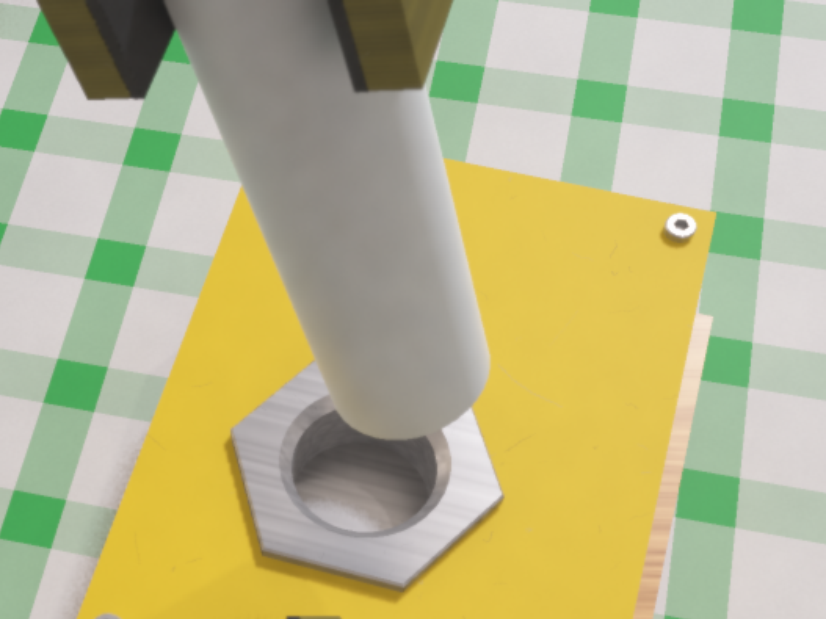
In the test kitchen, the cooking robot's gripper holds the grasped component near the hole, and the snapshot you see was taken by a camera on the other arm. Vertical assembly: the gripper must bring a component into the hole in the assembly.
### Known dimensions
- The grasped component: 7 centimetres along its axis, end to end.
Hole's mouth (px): [364, 461]
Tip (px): [408, 372]
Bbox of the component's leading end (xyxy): [330, 309, 489, 439]
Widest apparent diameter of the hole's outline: 147 px
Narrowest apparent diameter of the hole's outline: 127 px
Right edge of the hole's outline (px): [438, 470]
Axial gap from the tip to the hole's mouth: 0.033 m
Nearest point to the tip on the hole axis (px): [379, 340]
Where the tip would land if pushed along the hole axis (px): [389, 489]
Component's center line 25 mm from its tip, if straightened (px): [428, 254]
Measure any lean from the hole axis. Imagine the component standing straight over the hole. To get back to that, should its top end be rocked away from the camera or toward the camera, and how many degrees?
Toward the camera, 2 degrees.
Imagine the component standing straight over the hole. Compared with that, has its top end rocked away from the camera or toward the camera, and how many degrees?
Away from the camera, 2 degrees.
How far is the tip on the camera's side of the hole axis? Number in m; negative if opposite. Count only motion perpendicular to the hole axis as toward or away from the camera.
0.005
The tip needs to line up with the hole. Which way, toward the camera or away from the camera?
Away
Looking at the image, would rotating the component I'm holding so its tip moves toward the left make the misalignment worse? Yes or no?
No
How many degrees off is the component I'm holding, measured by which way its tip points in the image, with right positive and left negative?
17°
